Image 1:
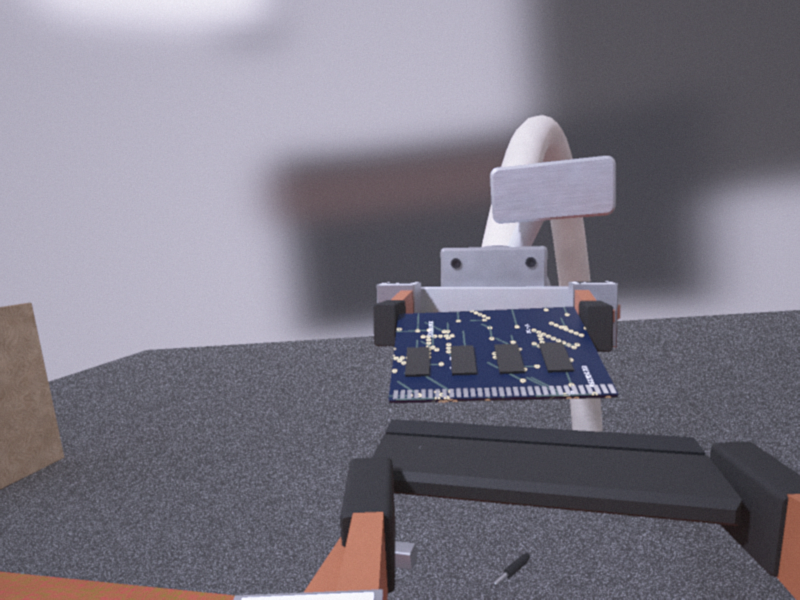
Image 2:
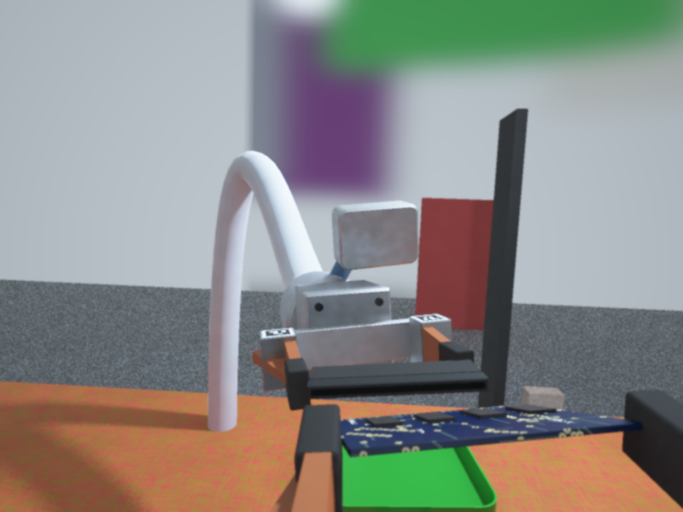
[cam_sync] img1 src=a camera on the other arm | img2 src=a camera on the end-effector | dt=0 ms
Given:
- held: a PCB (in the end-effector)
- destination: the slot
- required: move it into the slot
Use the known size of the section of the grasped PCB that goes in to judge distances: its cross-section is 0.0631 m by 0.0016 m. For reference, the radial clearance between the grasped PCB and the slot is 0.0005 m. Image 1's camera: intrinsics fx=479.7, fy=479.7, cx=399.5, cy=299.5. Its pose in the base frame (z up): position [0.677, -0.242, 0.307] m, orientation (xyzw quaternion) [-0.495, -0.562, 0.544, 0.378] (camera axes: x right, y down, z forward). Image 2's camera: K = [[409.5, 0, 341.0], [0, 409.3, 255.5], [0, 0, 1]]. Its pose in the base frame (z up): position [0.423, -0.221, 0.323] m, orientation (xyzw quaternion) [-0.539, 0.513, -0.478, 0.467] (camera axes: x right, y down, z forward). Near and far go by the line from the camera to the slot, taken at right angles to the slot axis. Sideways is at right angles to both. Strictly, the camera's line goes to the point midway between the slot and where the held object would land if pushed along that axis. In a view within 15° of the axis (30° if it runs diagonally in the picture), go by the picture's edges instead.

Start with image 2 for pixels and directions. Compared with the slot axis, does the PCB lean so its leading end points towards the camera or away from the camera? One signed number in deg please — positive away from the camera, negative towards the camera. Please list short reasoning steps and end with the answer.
Leading end at (430, 414)
30 mm back along its center line: (468, 427)
If it were straight, that would be at (455, 468)
The difference has a component of 29.6 px towards the camera
At about 4.04 px/mm, that's 29.6 / 4.04 = 7.3 mm
Its back end leans asin(7.3 / 30) = 14° that way, so its leading end points away from the camera
Final answer: 14
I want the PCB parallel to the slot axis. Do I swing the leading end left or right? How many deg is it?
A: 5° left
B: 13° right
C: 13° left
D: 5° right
B
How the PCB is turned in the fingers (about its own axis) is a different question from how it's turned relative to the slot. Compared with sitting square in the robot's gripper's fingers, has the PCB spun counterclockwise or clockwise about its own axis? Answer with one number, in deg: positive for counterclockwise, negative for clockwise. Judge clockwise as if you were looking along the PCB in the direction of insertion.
1
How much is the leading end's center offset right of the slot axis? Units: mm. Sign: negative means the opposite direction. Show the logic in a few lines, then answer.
Leading end at (430, 414), slot at (397, 389)
Gap along the axis ≈ 21.6 mm
Pushed straight in, it lands at (418, 389)
Its miss has a component of 19.2 px right
Scale that way ≈ 2.73 px/mm
Offset = 19.2 / 2.73 = 7.0 mm
Final answer: 7.0
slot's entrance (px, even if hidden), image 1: (532, 437)
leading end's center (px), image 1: (500, 399)
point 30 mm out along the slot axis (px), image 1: (527, 388)
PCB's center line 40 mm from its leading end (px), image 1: (486, 322)
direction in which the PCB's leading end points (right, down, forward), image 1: [-0.06, 0.49, -0.87]
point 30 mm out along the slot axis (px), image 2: (410, 427)
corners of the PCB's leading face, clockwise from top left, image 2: (333, 419), (521, 404), (521, 409), (334, 425)
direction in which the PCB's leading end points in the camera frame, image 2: [-0.11, 0.27, 0.96]
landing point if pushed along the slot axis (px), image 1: (499, 436)
